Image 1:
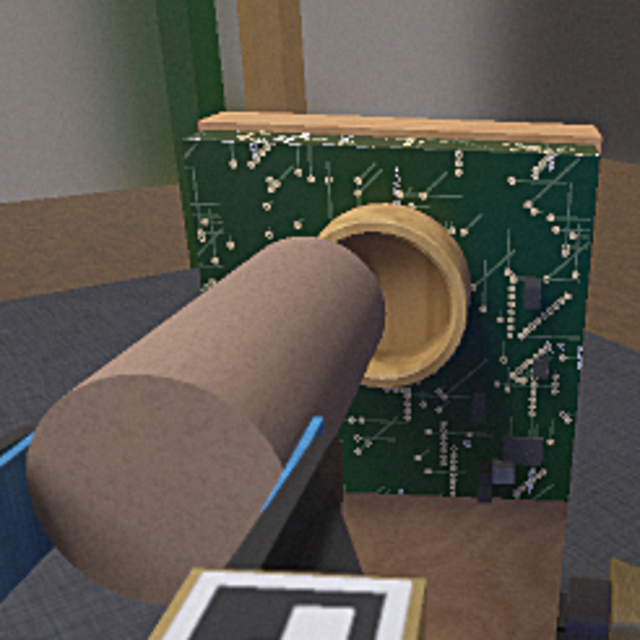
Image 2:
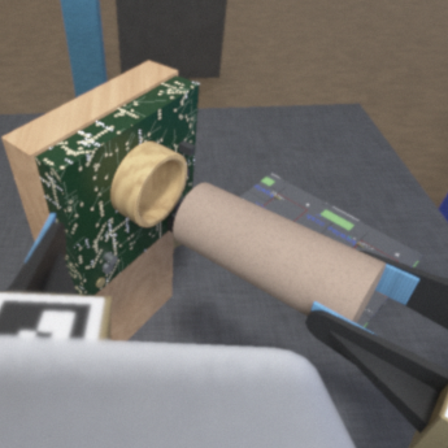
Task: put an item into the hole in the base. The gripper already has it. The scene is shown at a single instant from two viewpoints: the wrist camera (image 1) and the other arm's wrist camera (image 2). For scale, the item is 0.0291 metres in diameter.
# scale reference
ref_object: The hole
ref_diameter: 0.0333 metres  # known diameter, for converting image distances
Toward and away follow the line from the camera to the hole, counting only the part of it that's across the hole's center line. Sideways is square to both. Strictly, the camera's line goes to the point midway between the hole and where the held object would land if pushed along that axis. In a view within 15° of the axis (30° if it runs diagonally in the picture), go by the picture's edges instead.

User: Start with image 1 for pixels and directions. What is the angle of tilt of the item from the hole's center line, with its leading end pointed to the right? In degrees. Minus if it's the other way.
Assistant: 2

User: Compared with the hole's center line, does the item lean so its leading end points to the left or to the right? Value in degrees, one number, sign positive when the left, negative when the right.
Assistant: -2

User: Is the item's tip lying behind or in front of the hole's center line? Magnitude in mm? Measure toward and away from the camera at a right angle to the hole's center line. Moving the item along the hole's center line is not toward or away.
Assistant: in front, 3.2 mm

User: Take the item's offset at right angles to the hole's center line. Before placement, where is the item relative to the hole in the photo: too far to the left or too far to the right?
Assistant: It's too far to the left.

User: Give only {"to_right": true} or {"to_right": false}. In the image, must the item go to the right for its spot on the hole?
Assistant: {"to_right": true}

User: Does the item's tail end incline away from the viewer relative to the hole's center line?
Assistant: no

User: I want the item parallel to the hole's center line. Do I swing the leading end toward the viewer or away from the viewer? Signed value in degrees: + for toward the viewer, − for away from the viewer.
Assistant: 3

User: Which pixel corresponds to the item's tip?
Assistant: [311, 311]

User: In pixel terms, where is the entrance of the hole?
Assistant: [378, 308]

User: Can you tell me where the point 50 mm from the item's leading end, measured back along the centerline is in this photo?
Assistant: [227, 414]

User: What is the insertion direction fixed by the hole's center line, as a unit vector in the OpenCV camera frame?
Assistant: [0.02, -0.44, 0.90]

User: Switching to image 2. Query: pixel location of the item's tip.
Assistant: [194, 213]

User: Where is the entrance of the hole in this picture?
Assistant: [162, 191]

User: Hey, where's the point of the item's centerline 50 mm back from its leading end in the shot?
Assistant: [302, 268]

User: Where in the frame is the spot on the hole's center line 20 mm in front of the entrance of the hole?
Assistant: [194, 209]

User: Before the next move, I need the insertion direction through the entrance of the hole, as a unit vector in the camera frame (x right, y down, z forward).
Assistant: [-0.73, -0.44, 0.52]

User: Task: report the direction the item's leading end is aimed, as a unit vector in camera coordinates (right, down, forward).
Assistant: [-0.73, -0.40, 0.56]

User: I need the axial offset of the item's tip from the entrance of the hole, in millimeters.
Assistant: 26.1 mm

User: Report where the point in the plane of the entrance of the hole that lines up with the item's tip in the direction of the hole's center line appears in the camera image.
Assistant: [150, 188]

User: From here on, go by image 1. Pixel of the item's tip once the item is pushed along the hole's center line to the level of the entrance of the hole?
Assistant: [336, 271]

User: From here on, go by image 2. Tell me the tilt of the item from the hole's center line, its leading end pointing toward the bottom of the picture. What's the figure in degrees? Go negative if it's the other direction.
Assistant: 2
